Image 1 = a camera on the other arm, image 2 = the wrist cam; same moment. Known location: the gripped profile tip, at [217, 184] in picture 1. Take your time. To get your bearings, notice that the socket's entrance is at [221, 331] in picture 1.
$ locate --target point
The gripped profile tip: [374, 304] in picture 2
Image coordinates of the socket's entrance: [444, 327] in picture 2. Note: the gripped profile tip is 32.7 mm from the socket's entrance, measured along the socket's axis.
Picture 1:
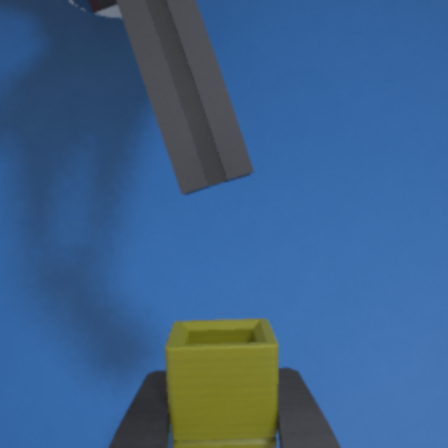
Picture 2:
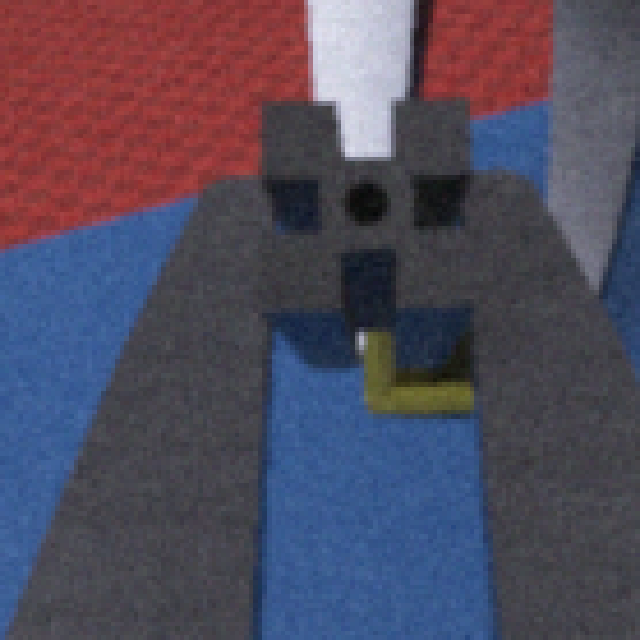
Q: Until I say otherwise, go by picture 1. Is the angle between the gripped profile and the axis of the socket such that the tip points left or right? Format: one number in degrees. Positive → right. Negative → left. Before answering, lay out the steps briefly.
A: Tip at [217, 184]
30 mm back along its center line: [175, 57]
If it were straight, that would be at [215, 50]
The difference has a component of 40.2 px left
At about 4.74 px/mm, that's 40.2 / 4.74 = 8.5 mm
Its back end leans asin(8.5 / 30) = 16° that way, so its tip points right
Final answer: 16
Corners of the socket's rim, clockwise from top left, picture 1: [188, 323], [253, 322], [258, 340], [184, 342]
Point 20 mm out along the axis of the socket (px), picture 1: [218, 242]
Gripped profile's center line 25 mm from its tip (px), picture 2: [372, 276]
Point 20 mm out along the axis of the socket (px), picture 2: [404, 314]
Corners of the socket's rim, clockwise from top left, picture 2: [388, 274], [497, 267], [501, 382], [391, 386]
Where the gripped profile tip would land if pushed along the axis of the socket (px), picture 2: [444, 327]
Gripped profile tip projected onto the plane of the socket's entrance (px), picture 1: [221, 331]
